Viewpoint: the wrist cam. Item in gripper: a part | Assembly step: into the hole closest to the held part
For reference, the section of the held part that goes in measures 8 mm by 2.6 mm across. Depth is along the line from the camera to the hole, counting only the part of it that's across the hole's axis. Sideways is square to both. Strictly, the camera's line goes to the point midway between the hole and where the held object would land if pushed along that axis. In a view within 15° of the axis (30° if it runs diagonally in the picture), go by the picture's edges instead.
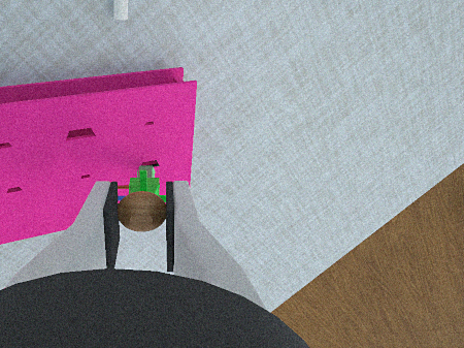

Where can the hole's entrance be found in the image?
(149, 164)
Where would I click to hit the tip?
(146, 168)
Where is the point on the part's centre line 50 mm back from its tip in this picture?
(141, 220)
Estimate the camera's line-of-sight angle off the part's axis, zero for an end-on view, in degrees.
21°
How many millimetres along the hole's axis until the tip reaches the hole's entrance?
1 mm
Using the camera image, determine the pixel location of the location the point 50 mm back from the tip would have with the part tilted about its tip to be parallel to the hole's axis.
(188, 242)
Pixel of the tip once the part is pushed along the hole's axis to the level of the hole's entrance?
(145, 166)
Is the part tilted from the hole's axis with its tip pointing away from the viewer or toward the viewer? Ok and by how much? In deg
Away, 21°
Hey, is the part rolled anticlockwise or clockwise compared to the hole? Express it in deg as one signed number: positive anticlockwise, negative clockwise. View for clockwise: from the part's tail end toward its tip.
-1
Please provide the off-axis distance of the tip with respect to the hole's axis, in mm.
2 mm
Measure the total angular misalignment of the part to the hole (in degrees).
24°
